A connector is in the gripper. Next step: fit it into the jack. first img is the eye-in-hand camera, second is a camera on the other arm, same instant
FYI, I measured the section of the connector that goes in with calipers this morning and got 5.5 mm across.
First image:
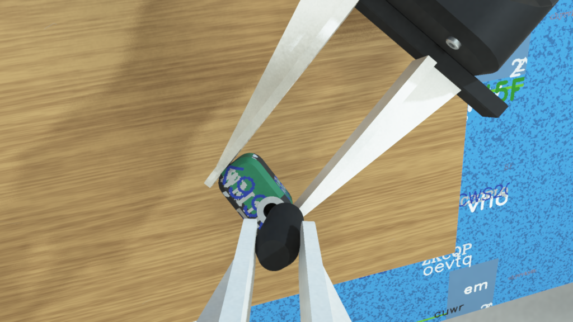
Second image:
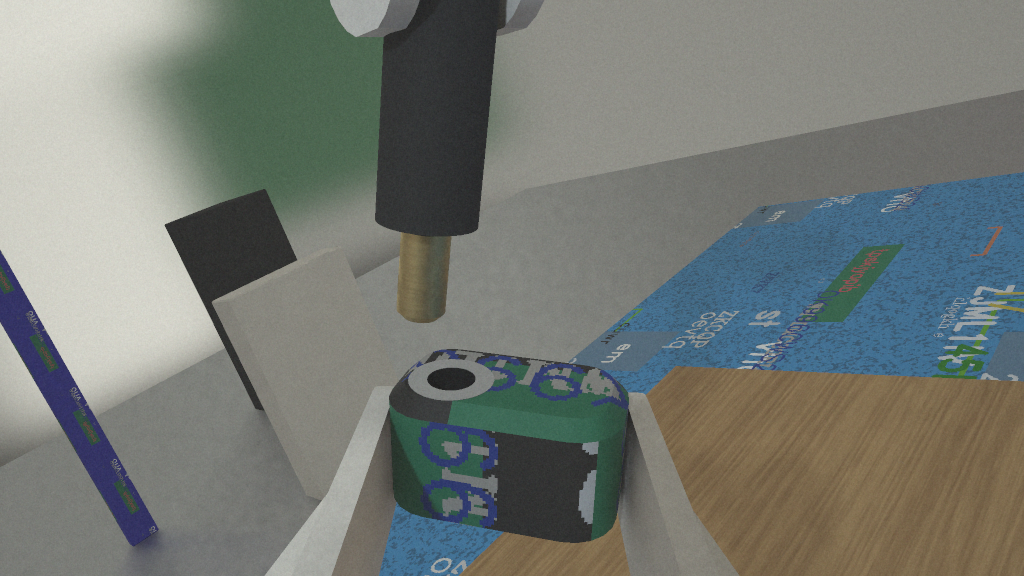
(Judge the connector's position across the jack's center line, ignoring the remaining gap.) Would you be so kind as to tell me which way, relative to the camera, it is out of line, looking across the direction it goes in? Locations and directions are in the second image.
Toward the camera
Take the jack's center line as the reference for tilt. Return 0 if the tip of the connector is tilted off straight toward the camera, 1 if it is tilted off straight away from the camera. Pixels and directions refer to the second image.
0
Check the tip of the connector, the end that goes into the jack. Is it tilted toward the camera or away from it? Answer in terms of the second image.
Toward the camera
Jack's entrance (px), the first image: [271, 211]
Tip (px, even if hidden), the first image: [288, 212]
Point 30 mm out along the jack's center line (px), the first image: [269, 237]
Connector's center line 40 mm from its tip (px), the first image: [275, 251]
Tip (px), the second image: [420, 316]
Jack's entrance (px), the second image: [451, 378]
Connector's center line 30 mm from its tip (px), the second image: [440, 37]
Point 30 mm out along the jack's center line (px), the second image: [448, 137]
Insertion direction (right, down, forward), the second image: [-0.02, 0.93, 0.37]
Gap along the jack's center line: 10.8 mm
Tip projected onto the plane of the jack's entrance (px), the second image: [422, 400]
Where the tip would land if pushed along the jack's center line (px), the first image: [287, 204]
